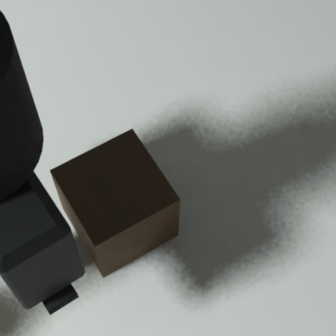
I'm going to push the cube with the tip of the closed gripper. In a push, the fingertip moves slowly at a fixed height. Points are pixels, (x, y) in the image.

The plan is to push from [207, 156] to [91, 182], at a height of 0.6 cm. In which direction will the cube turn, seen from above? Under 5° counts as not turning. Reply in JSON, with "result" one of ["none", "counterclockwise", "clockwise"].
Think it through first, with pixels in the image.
In the image, it goes mostly left.
The center of mass is at [117, 204]. Projected to the push's height, it's at [119, 218].
The push's line passes above the center of mass.
Pushing left, above the center of mass, turns it counterclockwise.
Answer: {"result": "counterclockwise"}
